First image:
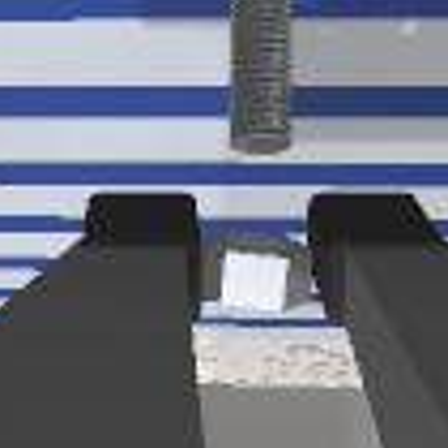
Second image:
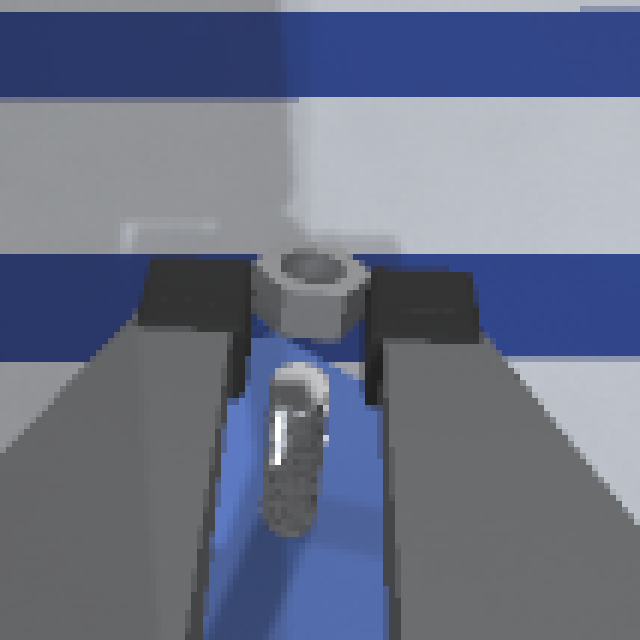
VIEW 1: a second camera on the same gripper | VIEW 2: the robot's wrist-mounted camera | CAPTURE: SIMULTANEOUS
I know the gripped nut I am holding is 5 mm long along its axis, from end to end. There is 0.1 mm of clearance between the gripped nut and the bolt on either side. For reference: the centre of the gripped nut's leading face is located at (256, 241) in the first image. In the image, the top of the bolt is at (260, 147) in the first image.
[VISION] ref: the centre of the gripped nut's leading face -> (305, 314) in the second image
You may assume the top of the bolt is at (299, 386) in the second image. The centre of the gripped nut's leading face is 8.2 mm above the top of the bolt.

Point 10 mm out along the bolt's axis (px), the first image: (259, 254)
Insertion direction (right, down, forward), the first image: [0.03, -0.97, 0.24]
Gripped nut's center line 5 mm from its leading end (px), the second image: (312, 268)
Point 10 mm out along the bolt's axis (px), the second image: (305, 325)
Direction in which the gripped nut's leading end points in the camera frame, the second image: [-0.09, 0.89, 0.45]
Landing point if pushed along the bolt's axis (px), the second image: (301, 364)
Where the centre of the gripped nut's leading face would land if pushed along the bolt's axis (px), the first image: (257, 154)

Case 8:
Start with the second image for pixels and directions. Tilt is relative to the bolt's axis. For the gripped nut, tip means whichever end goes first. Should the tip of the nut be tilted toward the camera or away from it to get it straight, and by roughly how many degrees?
Away from the camera, 24°

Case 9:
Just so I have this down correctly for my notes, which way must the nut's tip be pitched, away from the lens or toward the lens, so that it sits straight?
Away

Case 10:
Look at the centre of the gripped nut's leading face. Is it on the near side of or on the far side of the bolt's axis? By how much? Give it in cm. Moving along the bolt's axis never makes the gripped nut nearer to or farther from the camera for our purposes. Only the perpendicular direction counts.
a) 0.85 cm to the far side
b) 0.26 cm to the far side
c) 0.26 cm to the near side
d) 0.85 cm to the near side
b

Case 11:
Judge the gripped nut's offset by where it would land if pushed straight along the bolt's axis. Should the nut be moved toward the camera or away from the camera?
toward the camera

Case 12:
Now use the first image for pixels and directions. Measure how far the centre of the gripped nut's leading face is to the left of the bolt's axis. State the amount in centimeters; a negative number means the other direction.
0.02
